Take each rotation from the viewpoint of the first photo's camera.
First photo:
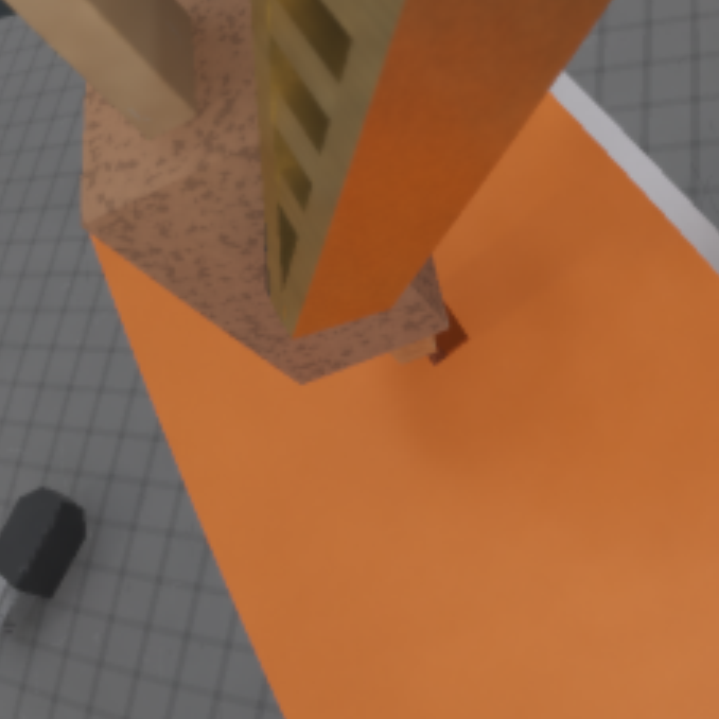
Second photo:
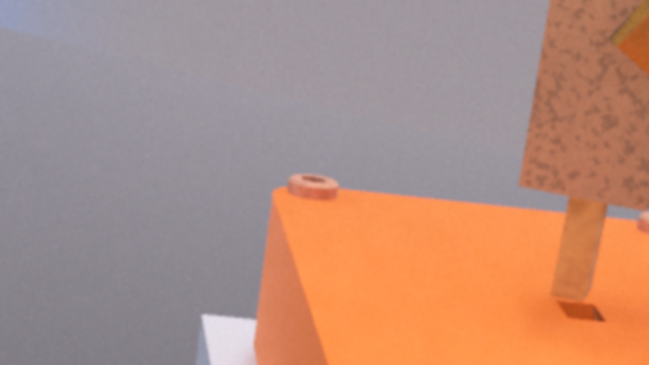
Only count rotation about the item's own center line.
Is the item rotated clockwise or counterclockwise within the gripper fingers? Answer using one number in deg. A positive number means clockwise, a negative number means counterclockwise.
17

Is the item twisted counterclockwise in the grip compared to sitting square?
no
